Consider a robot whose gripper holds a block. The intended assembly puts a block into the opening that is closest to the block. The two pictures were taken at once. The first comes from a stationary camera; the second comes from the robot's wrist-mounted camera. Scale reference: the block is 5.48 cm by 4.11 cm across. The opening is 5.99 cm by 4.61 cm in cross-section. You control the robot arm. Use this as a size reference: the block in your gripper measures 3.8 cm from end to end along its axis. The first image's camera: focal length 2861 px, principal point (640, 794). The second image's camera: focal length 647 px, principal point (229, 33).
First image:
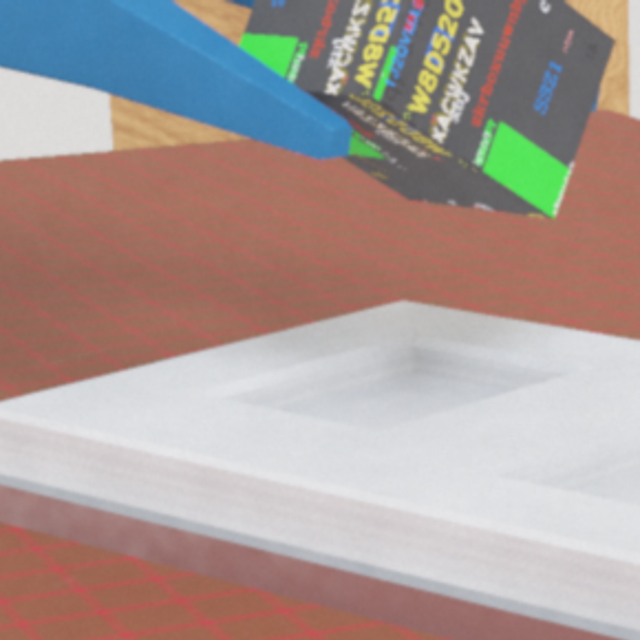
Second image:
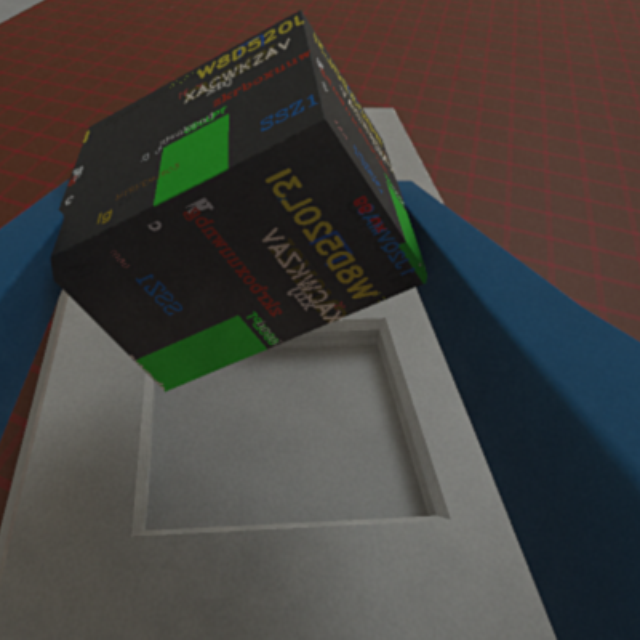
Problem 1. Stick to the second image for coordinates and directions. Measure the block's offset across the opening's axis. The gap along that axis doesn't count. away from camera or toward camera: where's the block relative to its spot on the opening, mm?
away from camera, 1.6 mm
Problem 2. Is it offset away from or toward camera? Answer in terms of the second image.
Away
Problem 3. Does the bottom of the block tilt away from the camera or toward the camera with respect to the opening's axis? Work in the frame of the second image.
away
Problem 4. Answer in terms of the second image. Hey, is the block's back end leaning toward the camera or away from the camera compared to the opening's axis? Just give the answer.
toward
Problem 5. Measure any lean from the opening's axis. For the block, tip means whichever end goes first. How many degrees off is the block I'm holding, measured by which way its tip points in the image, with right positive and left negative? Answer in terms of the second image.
31.3°
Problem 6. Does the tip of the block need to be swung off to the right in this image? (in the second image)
No.
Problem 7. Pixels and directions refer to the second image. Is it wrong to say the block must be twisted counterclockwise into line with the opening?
No
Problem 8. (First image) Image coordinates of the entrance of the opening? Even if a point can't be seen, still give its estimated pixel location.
(396, 379)
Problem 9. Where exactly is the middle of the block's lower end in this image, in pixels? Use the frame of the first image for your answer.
(392, 152)
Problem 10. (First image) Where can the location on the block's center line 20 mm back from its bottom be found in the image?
(425, 56)
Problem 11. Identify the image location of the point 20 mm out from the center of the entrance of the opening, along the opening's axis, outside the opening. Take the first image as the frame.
(392, 280)
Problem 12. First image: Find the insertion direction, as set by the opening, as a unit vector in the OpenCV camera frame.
[0.01, 0.93, 0.37]
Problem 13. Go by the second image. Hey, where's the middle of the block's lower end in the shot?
(284, 255)
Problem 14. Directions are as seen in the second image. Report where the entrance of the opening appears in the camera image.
(278, 409)
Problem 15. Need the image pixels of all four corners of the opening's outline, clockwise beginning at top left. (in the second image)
(156, 333), (380, 324), (437, 509), (142, 524)
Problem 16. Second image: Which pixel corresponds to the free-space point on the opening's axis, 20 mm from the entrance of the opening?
(280, 348)
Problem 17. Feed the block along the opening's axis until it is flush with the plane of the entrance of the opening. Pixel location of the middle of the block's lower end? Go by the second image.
(278, 403)
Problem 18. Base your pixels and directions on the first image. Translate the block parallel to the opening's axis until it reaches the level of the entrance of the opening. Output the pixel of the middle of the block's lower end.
(401, 380)
